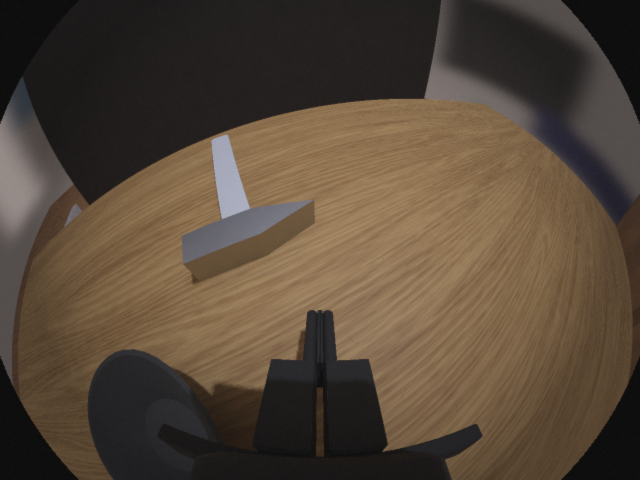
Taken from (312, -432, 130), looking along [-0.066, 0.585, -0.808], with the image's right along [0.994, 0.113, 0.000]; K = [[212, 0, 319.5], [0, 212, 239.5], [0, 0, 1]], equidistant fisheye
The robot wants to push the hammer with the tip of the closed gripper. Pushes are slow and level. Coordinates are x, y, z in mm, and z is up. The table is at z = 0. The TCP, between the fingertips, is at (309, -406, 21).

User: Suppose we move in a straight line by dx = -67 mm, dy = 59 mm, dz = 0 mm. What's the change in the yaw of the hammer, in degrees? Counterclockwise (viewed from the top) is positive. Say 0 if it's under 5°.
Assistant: 0

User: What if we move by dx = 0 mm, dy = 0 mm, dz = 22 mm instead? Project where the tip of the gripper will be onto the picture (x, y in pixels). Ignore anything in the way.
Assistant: (320, 312)
